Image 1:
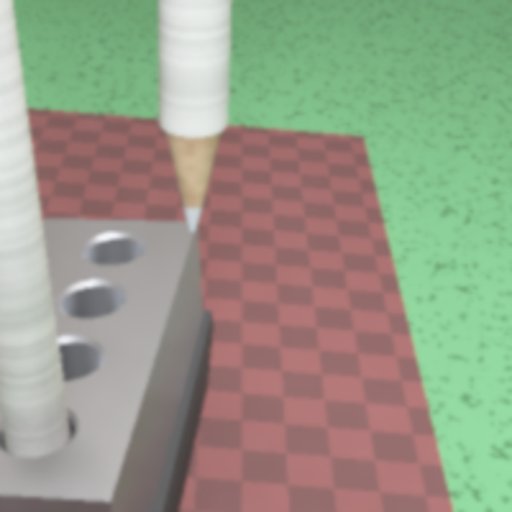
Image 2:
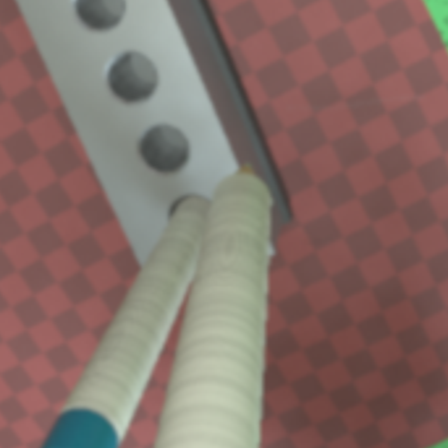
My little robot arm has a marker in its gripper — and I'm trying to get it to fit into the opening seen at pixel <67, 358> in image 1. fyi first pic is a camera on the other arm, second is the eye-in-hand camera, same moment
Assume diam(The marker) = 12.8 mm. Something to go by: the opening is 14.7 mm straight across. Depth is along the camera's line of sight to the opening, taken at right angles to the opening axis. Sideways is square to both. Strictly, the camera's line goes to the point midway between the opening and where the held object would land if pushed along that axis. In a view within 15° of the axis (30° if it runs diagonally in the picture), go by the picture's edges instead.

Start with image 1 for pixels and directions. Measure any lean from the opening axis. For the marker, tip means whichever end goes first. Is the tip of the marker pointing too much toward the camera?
No
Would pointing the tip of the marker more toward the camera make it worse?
No
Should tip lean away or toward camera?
toward
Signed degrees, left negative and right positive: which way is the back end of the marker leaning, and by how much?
+3°
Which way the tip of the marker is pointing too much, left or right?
It points too much to the left.
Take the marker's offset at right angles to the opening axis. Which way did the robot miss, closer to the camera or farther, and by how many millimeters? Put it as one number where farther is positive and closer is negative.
-11.2 mm
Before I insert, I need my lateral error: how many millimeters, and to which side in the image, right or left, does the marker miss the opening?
28.1 mm, right
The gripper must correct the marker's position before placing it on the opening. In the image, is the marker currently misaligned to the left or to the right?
To the right
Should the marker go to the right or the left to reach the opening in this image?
The left
